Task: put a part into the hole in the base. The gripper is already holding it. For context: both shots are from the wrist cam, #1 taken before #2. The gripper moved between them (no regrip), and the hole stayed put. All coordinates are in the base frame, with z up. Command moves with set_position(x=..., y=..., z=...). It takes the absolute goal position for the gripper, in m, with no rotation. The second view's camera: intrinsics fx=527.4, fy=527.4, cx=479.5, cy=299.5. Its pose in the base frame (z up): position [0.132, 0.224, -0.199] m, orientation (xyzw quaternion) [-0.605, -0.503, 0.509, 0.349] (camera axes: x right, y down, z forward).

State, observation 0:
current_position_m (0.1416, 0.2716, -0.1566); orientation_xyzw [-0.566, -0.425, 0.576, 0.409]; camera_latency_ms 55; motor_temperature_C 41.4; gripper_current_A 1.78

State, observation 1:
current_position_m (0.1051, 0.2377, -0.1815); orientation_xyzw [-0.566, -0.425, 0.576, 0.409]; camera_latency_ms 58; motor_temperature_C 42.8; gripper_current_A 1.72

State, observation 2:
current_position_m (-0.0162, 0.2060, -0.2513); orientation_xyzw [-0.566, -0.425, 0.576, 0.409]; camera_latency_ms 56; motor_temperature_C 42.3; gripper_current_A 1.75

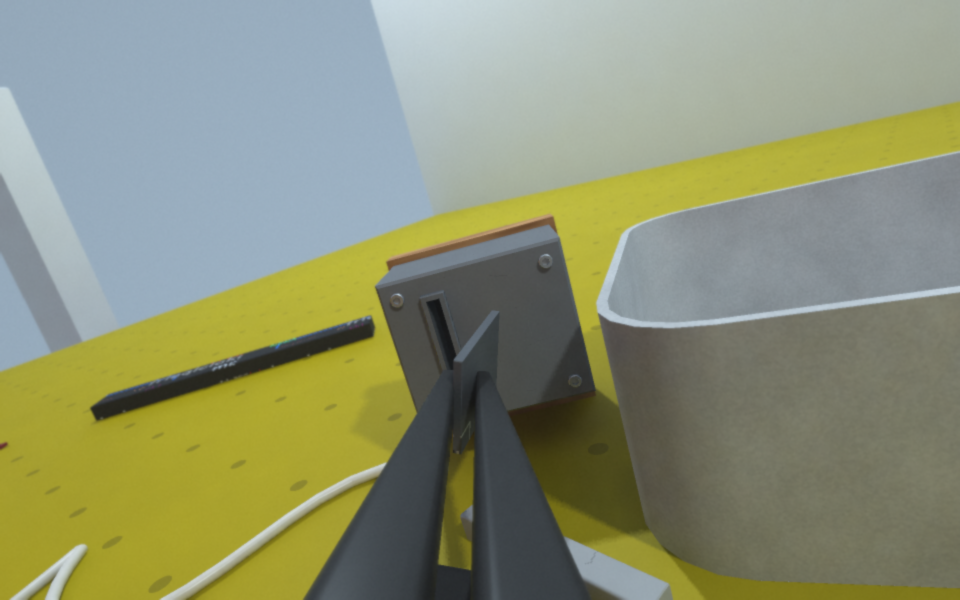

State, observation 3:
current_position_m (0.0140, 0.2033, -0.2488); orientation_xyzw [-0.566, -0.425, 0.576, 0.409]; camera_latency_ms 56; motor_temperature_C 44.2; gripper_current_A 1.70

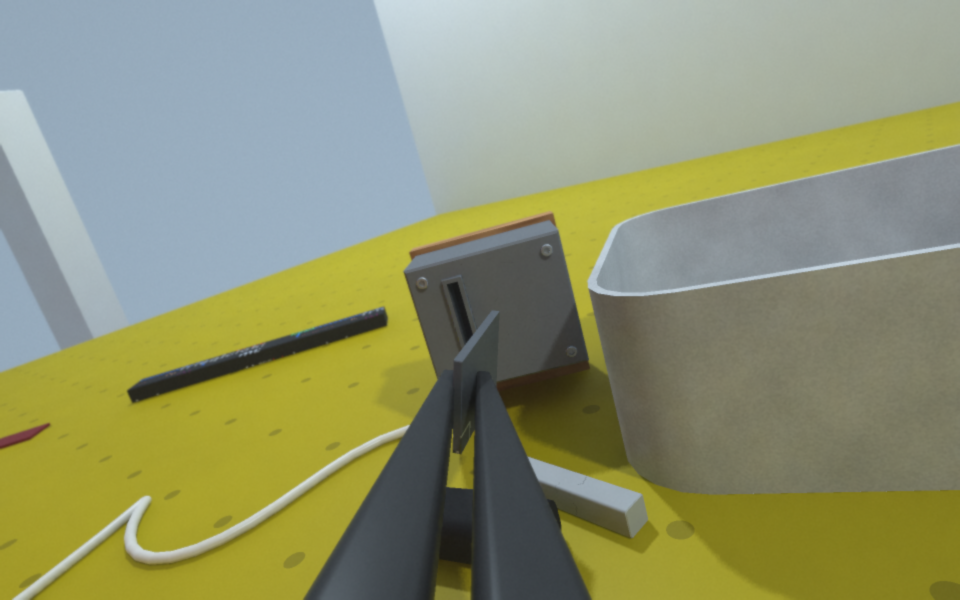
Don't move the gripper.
set_position(x=0.0140, y=0.2033, z=-0.2488)
